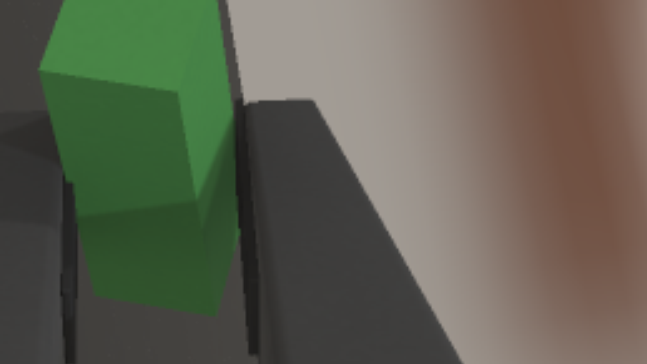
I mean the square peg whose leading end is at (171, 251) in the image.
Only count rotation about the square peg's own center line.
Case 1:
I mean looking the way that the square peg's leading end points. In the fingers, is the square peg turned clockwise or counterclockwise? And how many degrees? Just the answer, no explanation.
17° clockwise

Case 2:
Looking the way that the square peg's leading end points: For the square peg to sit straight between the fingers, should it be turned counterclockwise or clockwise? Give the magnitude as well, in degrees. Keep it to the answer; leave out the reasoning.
17° counterclockwise

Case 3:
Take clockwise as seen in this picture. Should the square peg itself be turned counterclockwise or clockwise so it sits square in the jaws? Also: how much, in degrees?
17° counterclockwise

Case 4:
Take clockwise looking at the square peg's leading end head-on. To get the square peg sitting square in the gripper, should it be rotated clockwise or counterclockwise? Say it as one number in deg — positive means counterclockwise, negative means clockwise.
-17

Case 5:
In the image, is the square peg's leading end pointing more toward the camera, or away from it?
away
